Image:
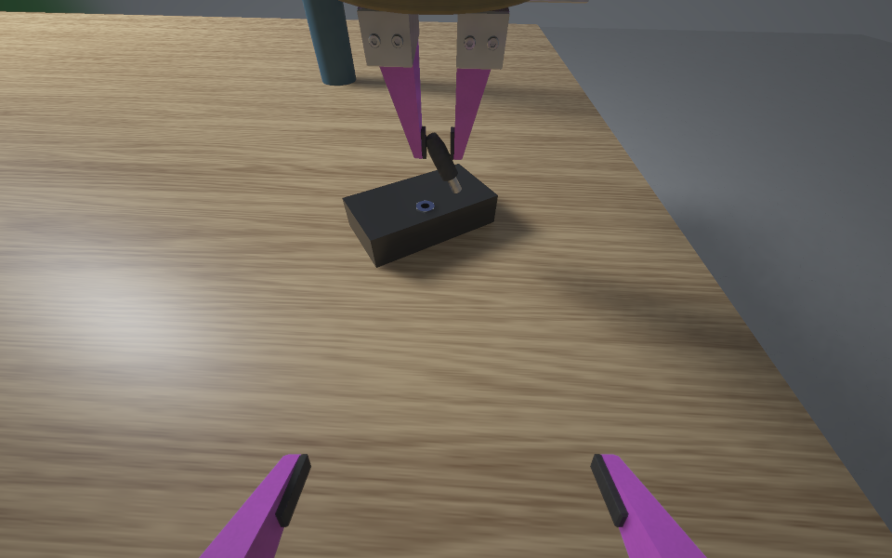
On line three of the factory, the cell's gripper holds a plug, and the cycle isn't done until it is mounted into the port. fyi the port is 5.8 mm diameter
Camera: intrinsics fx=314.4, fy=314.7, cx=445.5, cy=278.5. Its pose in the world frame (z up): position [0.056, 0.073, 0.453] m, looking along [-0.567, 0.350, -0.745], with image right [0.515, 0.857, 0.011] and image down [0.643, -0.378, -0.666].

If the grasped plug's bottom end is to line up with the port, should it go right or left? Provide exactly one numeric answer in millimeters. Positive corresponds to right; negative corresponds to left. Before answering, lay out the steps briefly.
Tip at (457, 191), port at (425, 205)
Gap along the axis ≈ 16.3 mm
Pushed straight in, it lands at (456, 214)
Its miss has a component of 31.4 px right
Scale that way ≈ 1.61 px/mm
Offset = 31.4 / 1.61 = 19.5 mm
Answer: -19.5
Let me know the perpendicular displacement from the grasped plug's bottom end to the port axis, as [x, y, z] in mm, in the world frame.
[-17.7, -12.3, 0.0]
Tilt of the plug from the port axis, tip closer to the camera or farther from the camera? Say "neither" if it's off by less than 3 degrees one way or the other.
neither
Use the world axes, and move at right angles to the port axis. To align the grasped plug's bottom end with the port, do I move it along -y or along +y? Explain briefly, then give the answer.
Move right ≈ -19.5 mm, along [0.50, 0.86, 0.00]
Move farther from the camera ≈ 9.1 mm, along [-0.86, 0.50, 0.00]
y: -19.5 × 0.86 + 9.1 × 0.5 = -12.2 mm
Answer: -y
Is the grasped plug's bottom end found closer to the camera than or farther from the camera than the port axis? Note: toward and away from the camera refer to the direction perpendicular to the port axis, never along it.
Closer
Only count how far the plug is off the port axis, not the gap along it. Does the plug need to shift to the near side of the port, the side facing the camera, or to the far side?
far
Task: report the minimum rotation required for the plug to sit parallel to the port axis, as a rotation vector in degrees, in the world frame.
[-22, 12, 0]
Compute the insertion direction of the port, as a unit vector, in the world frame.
[0.00, 0.00, -1.00]
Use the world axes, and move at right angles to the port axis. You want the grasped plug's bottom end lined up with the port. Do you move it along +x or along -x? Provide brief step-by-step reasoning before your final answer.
Move right ≈ -19.5 mm, along [0.50, 0.86, 0.00]
Move farther from the camera ≈ 9.1 mm, along [-0.86, 0.50, 0.00]
x: -19.5 × 0.5 + 9.1 × -0.86 = -17.6 mm
Answer: -x
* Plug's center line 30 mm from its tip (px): (435, 145)
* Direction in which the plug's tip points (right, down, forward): [0.41, 0.59, 0.69]
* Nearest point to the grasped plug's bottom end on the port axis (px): (424, 182)
